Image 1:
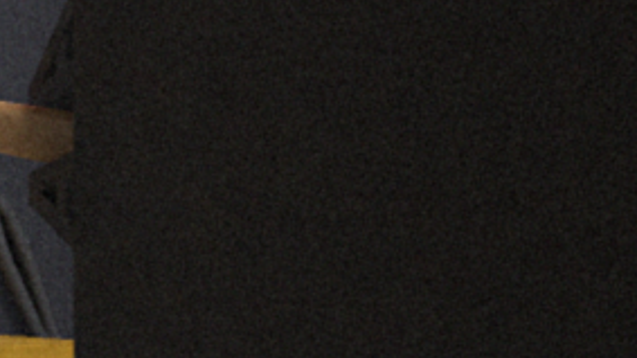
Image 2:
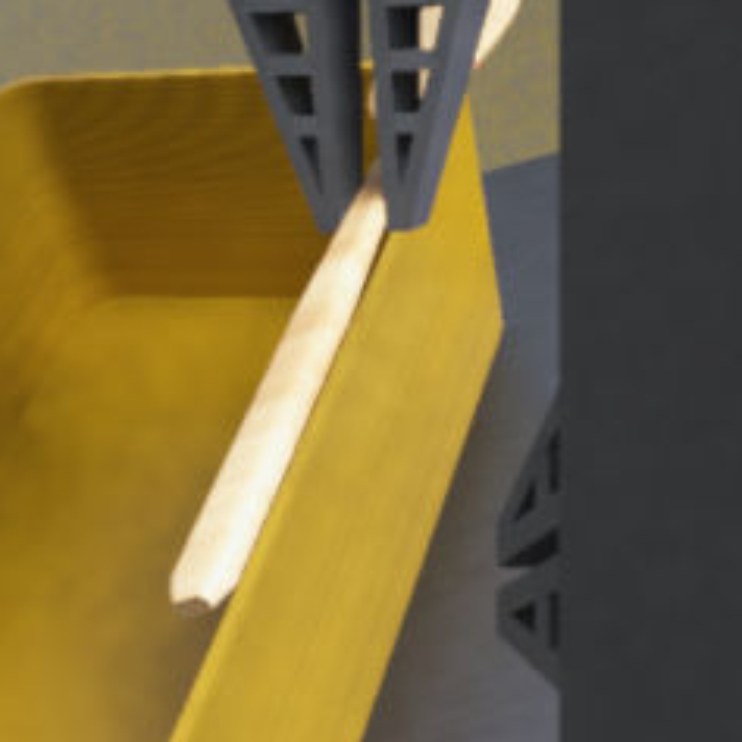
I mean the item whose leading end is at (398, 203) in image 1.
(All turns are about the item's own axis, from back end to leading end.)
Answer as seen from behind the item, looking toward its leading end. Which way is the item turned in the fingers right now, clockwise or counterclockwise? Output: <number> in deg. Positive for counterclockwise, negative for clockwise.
-25
